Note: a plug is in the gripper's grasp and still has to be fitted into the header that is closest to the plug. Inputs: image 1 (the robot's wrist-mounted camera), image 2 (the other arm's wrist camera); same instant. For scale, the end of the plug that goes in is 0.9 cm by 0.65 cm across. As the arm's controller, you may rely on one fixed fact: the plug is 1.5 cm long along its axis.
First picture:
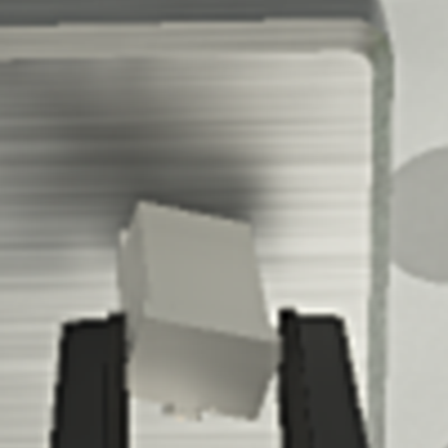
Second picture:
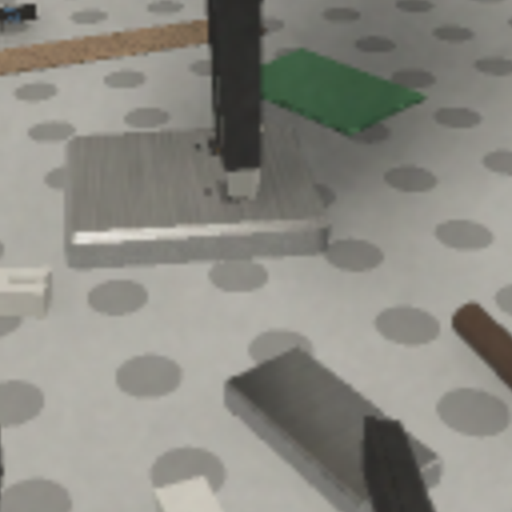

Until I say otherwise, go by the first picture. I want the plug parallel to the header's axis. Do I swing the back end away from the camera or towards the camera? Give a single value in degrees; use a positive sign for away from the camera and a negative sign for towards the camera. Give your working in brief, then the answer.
If it were straight, the plug would be seen about 35° from end-on
It's seen about 35° from end-on
Its back end leans 35 - 35 = 0°
=> 0

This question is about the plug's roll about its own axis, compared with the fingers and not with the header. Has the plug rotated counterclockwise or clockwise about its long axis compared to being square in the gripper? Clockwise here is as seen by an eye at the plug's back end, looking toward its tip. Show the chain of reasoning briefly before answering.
Across its tip, its midline runs from (126, 233) to (236, 256)
Square in the fingers, that would run from (124, 248) to (239, 241)
So it's rolled about 18° clockwise
=> clockwise

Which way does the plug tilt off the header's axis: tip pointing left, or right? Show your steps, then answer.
Tip at (182, 244)
10 mm back along its center line: (194, 323)
If it were straight, that would be at (184, 324)
The difference has a component of 9.6 px right
At about 13.56 px/mm, that's 9.6 / 13.56 = 0.7 mm
Its back end leans asin(0.7 / 10) = 4° that way, so its tip points left
=> left

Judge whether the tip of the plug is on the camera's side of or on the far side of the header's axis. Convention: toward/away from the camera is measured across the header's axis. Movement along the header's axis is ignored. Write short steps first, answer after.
The first picture: tip at (182, 244), header at (181, 269)
The second picture: tip at (244, 188), header at (233, 190)
Let g be the gap along the axis, d the offset away from the first picture's camera, and s the offset to the right in the first picture
s ≈ 0.1 mm
In the first picture it looks -1.8 mm out along the axis: 0.58 g + 0.82 d = -1.8
In the second picture it looks 0.5 mm out along the axis: 0.86 g - 0.07 d - 0.5 s = 0.5
Solving: g = 0.4 mm, d = -2.5 mm
=> camera's side

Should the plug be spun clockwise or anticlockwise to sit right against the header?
anticlockwise
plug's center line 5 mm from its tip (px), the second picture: (244, 171)
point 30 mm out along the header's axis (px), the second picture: (233, 78)
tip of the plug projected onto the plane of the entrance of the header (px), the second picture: (244, 190)
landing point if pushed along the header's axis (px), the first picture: (181, 241)

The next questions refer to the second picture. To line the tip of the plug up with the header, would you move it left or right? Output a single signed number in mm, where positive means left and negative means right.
2.6
